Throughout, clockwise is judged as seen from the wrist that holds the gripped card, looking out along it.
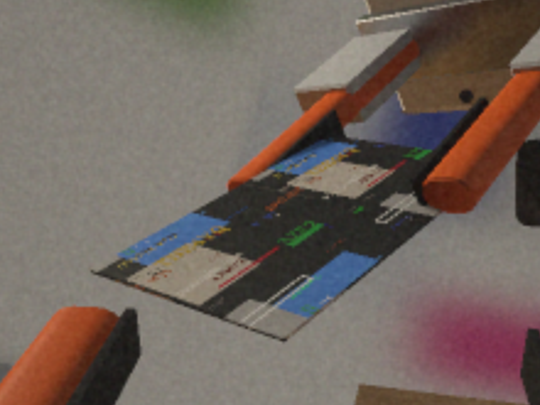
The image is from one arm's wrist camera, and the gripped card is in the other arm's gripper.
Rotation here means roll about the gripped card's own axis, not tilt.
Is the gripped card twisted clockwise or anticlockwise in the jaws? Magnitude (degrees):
Anticlockwise, 10°
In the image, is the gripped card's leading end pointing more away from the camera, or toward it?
Toward
